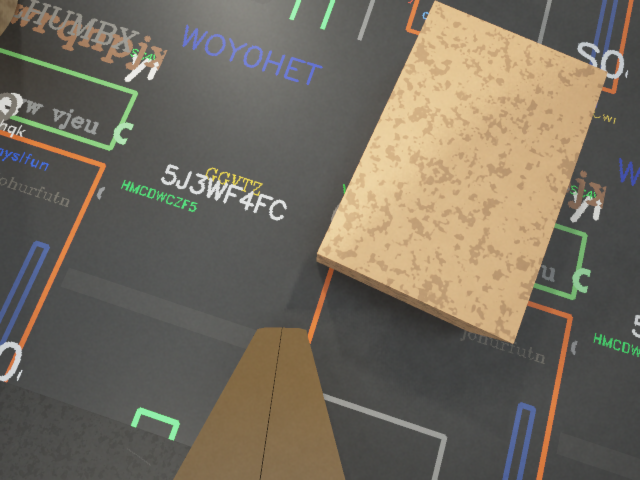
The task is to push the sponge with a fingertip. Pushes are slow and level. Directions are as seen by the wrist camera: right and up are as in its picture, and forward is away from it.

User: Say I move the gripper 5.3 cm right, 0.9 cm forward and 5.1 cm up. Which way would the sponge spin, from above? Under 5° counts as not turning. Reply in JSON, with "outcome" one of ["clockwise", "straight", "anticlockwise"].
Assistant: {"outcome": "straight"}

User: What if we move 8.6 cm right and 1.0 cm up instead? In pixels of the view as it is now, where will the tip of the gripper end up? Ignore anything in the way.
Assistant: [535, 306]

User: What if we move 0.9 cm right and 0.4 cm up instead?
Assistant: [309, 324]
